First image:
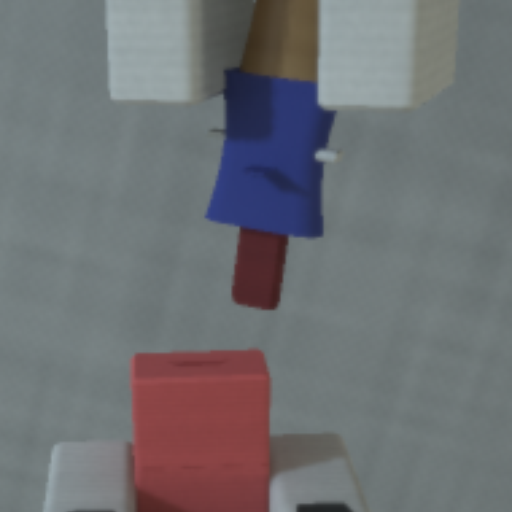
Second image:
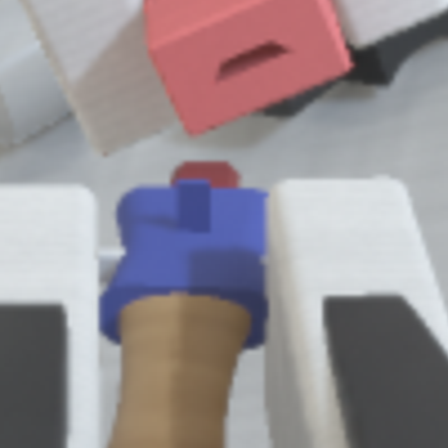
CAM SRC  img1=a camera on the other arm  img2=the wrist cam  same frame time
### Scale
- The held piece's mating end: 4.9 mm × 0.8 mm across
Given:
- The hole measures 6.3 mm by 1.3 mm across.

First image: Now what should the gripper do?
Tilt the held piece's rear end 7° left, pivoting on its tip. Turn it 23° counterclockwise, as seen from its rear end. Move the held piece 5.2 mm left and 4.9 mm toward the camera. Then slide it straight in.
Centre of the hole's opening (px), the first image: (198, 363)
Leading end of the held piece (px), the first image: (253, 306)
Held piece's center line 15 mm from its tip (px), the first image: (273, 149)
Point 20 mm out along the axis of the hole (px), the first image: (195, 149)
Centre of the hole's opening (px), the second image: (249, 59)
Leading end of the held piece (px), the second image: (206, 164)
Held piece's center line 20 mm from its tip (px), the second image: (186, 306)
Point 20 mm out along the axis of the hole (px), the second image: (270, 167)
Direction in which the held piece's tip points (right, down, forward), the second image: [0.12, -0.51, 0.85]
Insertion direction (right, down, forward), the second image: [0.01, -0.45, 0.89]
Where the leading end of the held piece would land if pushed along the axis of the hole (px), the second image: (204, 143)
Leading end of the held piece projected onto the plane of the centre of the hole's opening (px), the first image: (253, 346)
